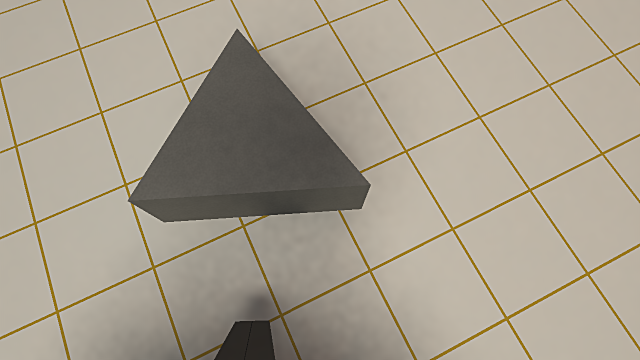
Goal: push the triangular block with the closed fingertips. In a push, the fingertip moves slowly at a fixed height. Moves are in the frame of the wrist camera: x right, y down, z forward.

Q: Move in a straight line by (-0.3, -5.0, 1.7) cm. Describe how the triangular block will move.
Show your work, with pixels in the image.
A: The push goes from (254, 334) to (254, 171).
In the image, it goes mostly up.
The center of mass is at (252, 150). Projected to the push's height, it's at (251, 146).
The push's line passes through the center of mass.
Pushing up, through the center of mass, slides it with almost no turn.
Answer: It slides along with almost no turn.

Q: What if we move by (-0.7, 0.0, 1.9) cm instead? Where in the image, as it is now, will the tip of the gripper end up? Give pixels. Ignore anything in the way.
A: (243, 312)

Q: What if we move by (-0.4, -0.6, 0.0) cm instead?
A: (241, 313)
